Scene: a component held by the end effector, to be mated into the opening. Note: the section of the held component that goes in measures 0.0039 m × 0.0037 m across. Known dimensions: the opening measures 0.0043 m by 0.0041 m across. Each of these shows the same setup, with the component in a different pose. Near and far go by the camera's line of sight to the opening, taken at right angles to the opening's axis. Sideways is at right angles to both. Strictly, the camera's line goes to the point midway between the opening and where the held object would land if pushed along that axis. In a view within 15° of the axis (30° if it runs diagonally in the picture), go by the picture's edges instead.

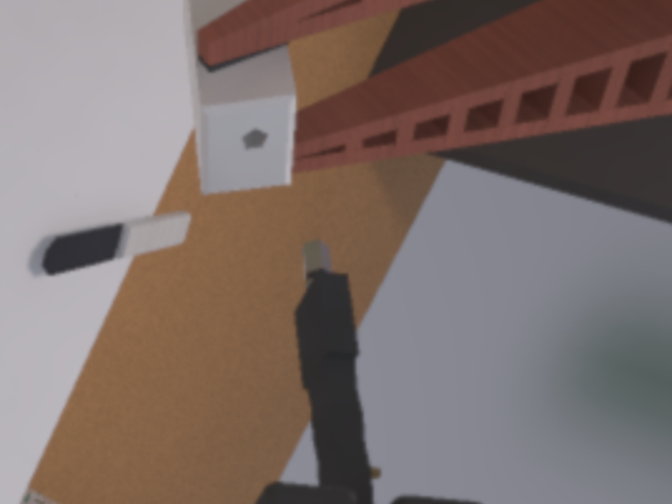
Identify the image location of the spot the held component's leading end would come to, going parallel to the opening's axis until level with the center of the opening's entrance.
(293,137)

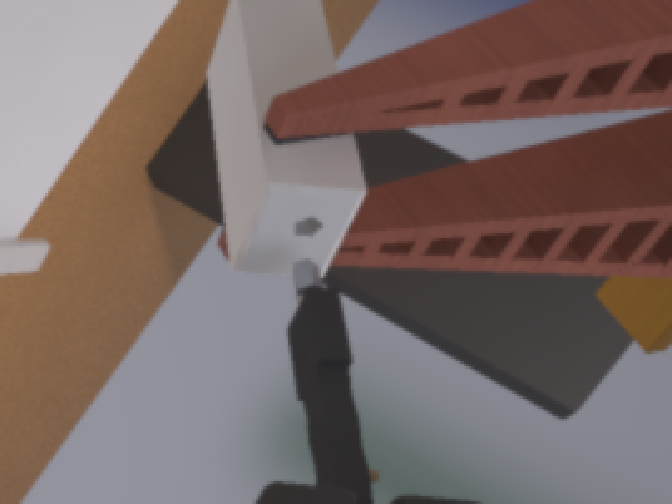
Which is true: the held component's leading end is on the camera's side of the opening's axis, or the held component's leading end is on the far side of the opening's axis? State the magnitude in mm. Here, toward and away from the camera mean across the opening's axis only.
far side, 3.2 mm
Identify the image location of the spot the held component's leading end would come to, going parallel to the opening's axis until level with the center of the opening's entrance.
(300,244)

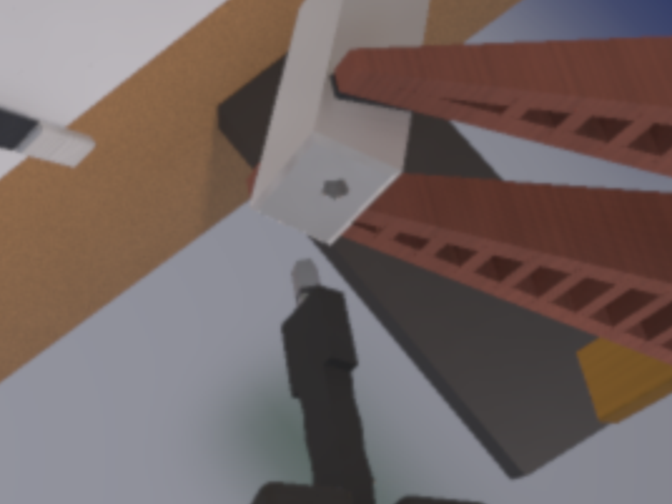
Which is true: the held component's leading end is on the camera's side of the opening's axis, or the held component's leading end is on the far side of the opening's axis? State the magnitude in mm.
far side, 5.2 mm
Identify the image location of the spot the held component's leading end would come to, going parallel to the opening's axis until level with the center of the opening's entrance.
(315,212)
